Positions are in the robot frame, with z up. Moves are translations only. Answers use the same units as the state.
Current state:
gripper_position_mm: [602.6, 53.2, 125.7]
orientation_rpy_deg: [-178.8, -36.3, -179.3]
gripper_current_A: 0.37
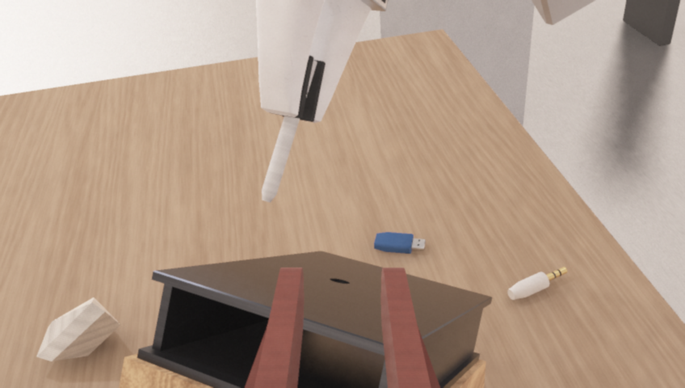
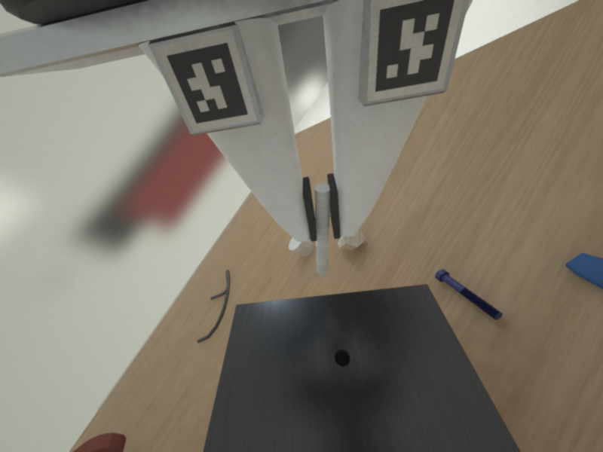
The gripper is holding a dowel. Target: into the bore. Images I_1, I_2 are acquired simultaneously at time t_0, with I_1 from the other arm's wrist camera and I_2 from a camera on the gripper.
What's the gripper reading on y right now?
53.2
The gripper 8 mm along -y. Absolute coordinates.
[602.6, 45.2, 125.7]
